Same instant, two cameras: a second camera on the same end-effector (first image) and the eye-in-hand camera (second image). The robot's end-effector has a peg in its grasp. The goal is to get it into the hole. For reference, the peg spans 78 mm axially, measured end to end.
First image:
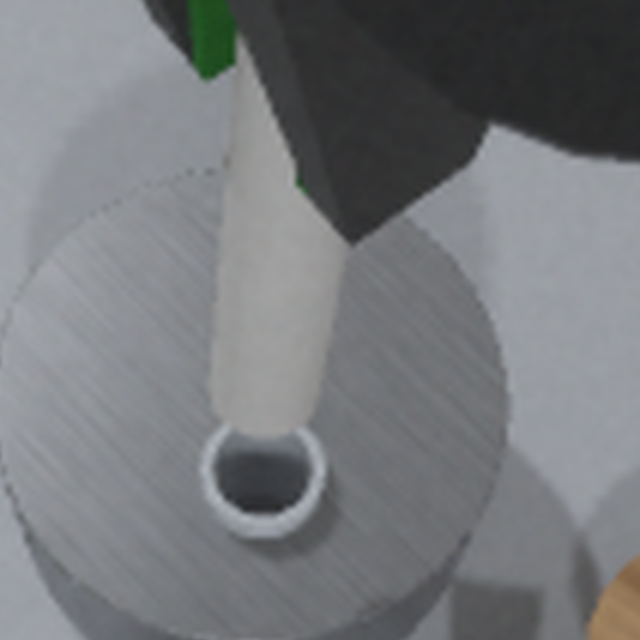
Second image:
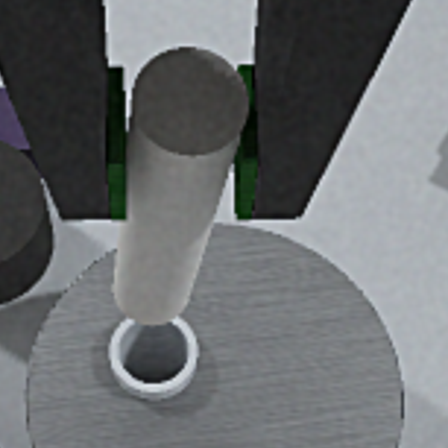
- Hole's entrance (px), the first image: (262, 468)
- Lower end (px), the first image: (263, 390)
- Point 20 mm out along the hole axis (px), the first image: (266, 418)
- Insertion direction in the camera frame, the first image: [-0.05, 0.39, 0.92]
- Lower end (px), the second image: (151, 288)
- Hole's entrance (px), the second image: (153, 350)
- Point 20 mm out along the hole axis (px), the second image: (152, 314)
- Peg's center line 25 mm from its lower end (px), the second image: (160, 244)
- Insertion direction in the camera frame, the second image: [0.00, 0.32, 0.95]
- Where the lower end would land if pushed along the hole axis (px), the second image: (153, 347)
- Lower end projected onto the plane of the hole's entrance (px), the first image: (258, 471)

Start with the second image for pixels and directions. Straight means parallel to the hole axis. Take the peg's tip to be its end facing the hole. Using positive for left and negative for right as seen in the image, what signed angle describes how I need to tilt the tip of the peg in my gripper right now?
-4°

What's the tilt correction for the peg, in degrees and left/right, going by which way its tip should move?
4° right

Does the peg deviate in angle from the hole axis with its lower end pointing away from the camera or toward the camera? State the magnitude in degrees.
Away, 7 degrees
